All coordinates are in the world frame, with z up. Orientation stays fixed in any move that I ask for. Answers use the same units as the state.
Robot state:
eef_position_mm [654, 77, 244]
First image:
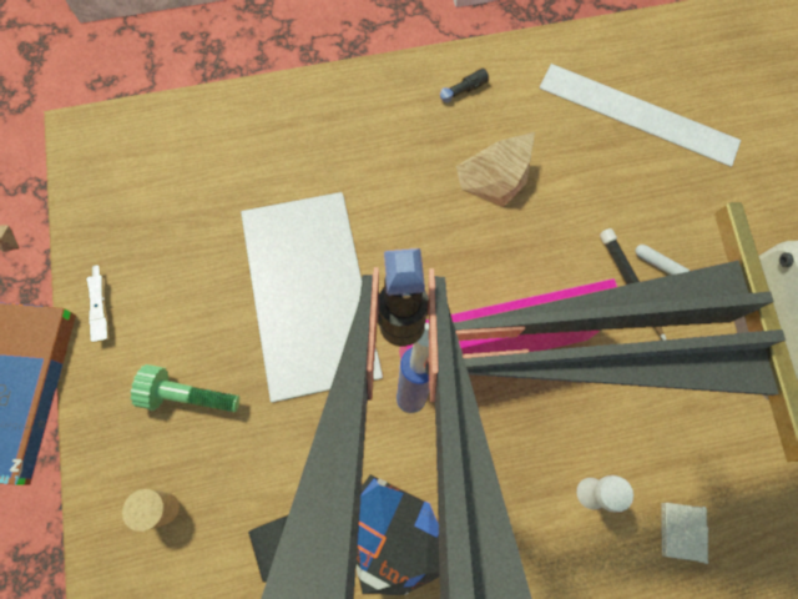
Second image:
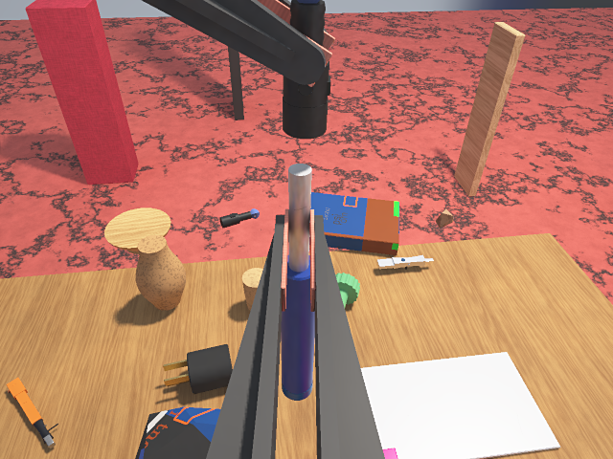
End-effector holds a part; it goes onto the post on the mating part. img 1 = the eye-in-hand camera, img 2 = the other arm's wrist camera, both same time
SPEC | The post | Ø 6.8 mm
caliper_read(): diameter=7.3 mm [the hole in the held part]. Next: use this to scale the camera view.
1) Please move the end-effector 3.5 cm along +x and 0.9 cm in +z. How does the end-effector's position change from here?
[35, 0, 9]
